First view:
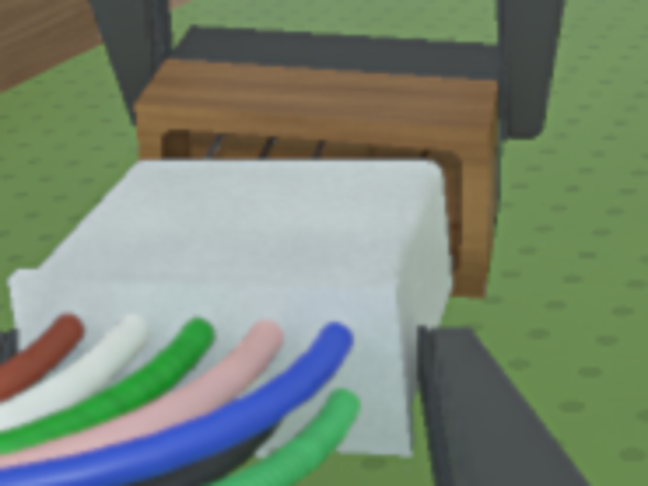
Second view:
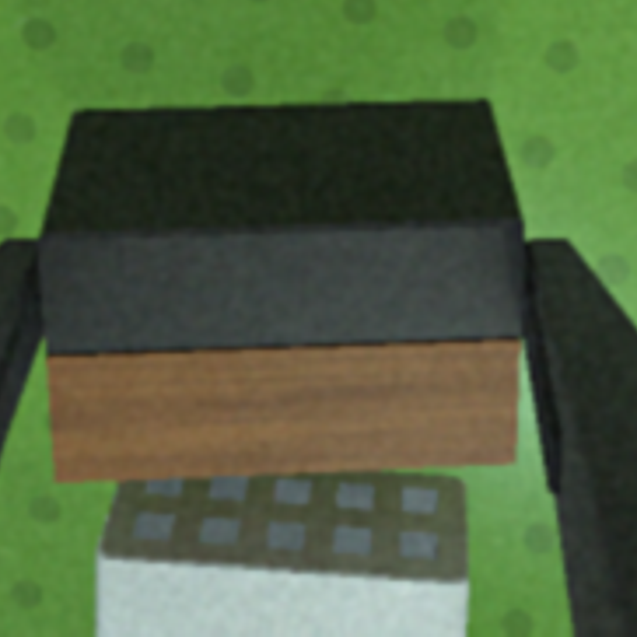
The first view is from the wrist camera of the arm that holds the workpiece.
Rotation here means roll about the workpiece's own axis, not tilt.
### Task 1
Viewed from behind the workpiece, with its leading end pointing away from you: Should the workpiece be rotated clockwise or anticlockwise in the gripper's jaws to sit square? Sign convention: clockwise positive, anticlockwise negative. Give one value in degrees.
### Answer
+5

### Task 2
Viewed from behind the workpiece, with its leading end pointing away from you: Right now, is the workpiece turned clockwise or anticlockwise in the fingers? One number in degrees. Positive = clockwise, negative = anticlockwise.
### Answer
-5
